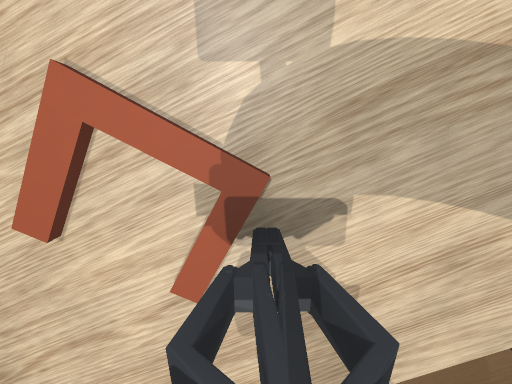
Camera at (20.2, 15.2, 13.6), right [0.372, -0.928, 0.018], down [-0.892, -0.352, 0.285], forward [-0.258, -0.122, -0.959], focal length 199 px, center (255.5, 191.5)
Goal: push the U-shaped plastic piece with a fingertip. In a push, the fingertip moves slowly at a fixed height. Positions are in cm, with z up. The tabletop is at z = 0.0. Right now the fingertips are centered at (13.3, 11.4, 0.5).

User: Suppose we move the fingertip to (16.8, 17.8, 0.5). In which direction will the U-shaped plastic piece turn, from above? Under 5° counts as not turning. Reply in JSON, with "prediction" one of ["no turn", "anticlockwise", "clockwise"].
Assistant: {"prediction": "anticlockwise"}

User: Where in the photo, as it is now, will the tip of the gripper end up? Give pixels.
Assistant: (197, 167)
